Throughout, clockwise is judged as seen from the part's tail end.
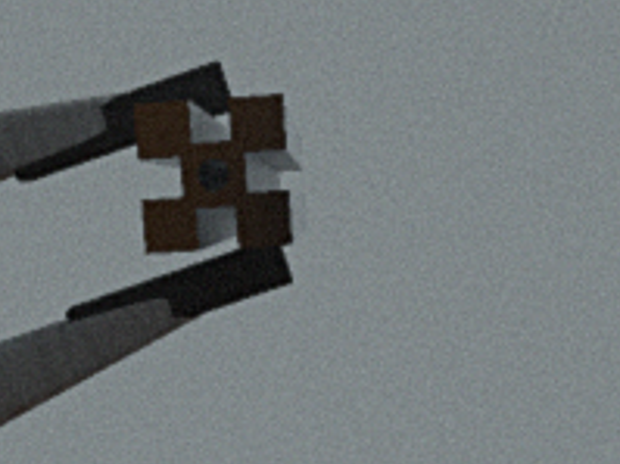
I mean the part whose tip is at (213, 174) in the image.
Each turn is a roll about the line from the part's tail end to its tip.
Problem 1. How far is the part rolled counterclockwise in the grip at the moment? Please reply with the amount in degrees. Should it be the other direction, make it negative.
15.0
